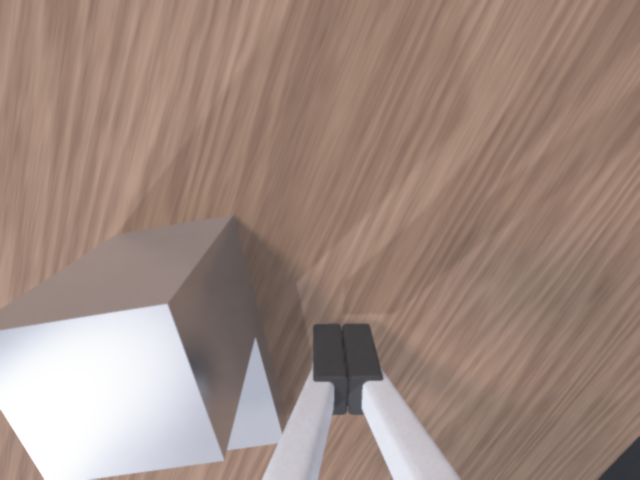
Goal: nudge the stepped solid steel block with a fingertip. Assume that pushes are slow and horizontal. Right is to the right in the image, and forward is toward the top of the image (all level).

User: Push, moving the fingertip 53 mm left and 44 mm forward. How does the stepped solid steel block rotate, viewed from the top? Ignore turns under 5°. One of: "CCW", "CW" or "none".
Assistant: CCW

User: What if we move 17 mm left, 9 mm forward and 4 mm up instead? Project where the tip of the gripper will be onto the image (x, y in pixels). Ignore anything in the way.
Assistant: (286, 322)

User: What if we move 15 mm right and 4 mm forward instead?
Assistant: (387, 329)
